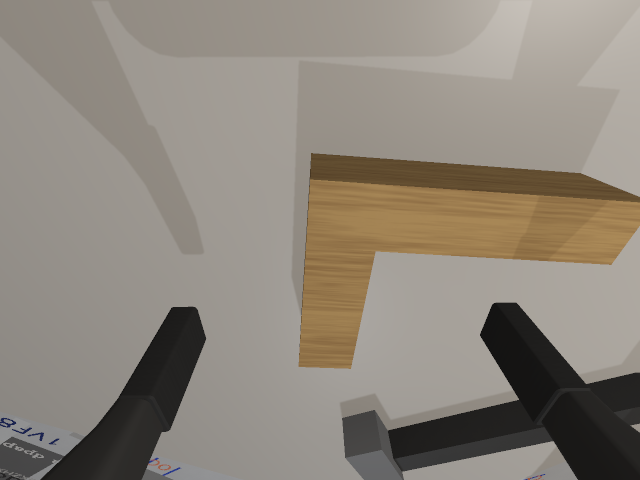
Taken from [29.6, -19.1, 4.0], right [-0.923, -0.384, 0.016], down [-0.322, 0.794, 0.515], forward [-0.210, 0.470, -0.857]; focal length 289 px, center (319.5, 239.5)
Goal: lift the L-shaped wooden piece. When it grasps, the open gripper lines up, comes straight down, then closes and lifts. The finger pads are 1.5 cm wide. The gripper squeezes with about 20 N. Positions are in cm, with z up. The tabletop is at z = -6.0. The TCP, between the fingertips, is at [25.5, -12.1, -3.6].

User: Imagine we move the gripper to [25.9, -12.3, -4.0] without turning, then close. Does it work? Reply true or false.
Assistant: true
